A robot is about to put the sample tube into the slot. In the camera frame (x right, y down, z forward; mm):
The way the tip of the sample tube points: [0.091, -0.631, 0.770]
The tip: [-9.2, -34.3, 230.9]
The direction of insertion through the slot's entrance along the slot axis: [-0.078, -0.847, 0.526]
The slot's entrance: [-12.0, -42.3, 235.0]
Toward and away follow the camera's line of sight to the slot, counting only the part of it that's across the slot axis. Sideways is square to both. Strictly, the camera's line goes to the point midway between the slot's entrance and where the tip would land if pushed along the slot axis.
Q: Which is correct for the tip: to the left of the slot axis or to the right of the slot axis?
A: Right
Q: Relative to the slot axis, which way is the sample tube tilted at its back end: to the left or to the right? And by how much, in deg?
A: Left, 9.3°
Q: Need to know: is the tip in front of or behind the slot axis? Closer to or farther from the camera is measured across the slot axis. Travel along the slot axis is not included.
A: Behind
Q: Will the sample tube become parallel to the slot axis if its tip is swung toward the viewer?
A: Yes
